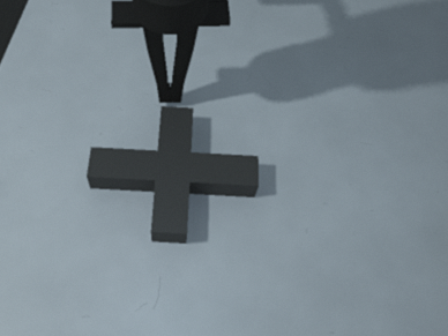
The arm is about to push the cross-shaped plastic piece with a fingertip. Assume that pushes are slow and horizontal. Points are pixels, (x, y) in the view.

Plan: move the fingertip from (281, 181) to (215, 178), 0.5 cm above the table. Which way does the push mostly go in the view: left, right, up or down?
left

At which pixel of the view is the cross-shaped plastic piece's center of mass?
(173, 172)

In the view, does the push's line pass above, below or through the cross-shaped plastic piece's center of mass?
Through it

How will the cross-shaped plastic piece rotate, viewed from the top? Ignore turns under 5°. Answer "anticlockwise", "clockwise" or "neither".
neither
